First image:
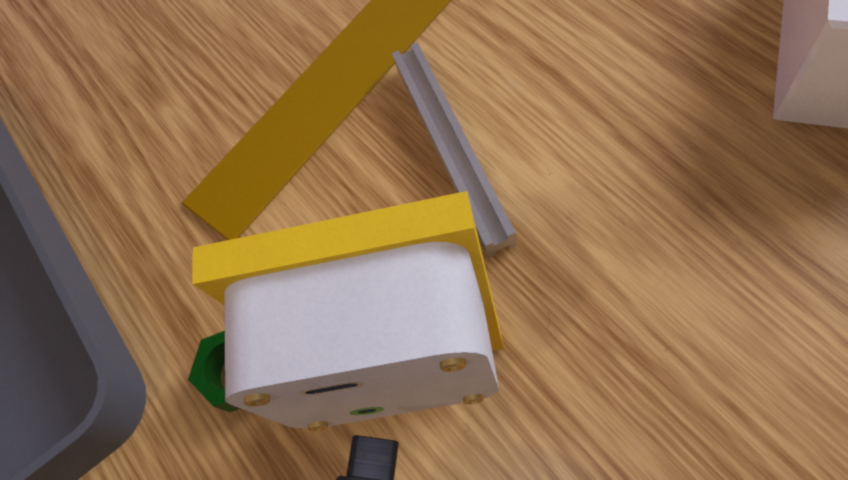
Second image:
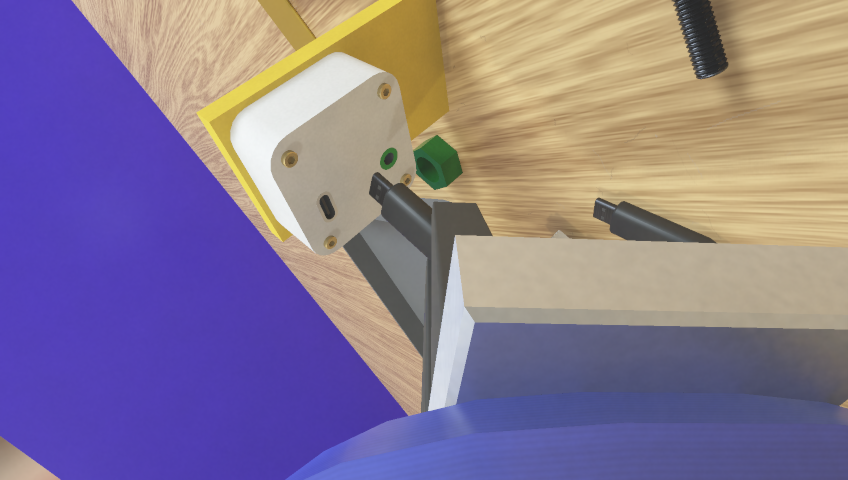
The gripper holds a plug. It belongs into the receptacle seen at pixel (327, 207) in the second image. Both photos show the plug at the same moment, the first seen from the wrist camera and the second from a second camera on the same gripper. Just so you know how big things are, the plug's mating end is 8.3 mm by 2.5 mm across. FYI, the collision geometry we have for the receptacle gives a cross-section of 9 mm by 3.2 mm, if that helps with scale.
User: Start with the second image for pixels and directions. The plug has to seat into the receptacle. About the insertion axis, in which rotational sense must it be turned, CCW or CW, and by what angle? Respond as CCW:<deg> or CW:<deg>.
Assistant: CCW:16
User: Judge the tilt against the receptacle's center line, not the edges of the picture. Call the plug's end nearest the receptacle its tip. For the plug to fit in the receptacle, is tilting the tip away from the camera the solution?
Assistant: Yes
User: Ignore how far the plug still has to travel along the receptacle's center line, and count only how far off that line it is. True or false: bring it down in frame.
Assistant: True
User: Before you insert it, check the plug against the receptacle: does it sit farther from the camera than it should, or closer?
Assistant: Farther
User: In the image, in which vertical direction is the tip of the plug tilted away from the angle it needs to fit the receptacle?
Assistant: Up
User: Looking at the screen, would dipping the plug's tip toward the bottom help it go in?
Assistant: Yes
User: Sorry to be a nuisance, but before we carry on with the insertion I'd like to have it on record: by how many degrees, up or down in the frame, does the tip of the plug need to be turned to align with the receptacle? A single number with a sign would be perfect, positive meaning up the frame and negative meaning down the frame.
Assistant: -7°
